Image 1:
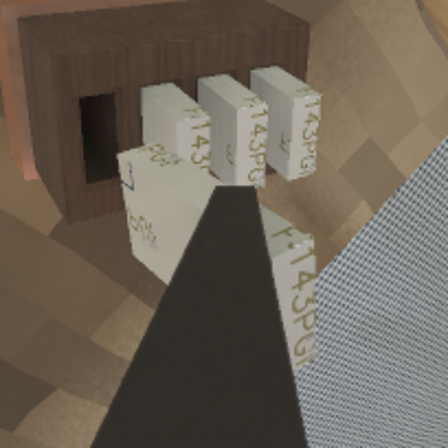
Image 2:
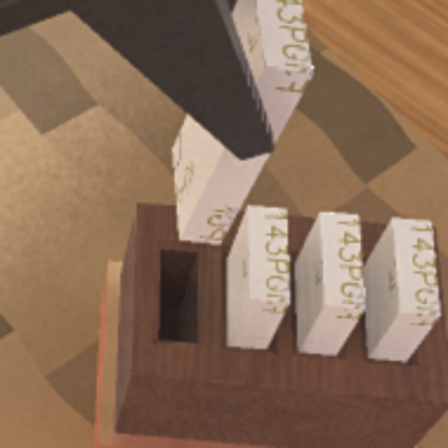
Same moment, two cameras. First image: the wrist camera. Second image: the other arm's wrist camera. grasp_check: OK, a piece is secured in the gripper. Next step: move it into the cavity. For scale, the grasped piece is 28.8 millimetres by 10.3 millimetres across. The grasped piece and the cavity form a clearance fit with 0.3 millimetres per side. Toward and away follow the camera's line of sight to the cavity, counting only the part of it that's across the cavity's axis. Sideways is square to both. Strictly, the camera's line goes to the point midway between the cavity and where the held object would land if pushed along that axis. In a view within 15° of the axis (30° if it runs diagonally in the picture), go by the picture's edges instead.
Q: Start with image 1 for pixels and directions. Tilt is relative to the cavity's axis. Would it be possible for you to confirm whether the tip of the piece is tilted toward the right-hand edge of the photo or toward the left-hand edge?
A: It is tilted toward the left-hand edge.

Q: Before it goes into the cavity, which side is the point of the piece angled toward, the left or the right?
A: It's angled toward the left.

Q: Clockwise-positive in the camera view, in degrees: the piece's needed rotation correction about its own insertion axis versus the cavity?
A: 3°

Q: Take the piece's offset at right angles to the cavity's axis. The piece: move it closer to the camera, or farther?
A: Farther
